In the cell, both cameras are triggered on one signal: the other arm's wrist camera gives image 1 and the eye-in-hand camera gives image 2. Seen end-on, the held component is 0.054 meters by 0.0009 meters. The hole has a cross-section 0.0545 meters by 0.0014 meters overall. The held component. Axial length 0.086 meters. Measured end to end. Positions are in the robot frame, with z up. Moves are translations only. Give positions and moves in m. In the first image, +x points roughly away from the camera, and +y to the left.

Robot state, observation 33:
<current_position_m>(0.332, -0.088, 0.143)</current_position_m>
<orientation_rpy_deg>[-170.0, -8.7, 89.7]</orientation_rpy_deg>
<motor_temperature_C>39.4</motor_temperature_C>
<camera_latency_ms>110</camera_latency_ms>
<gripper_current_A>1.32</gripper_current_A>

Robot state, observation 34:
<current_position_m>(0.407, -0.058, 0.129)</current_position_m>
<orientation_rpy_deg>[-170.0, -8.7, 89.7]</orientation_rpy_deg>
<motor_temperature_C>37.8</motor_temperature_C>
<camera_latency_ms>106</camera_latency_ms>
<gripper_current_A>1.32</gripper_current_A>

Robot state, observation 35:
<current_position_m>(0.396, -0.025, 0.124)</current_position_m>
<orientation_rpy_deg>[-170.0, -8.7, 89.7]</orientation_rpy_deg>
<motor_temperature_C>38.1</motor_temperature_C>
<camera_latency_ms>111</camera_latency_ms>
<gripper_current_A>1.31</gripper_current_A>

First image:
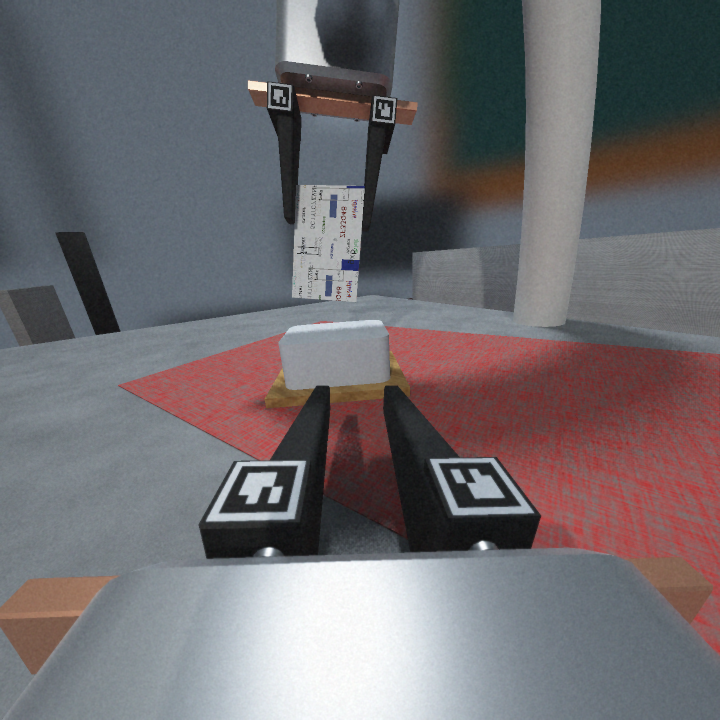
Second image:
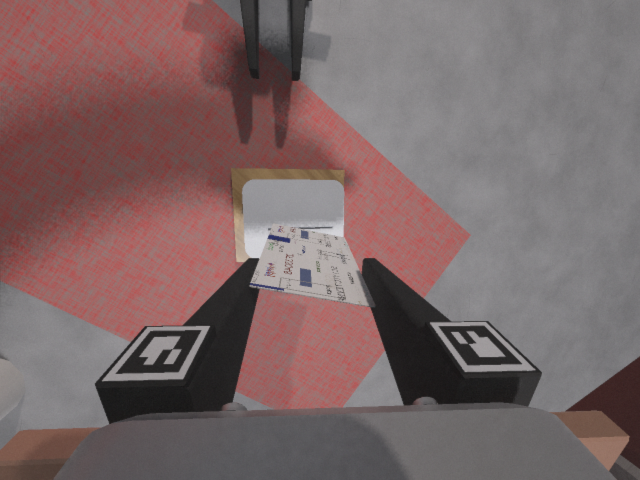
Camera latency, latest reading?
111 ms

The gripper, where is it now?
(0.396, -0.025, 0.124)

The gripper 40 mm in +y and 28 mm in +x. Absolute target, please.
(0.424, 0.015, 0.124)
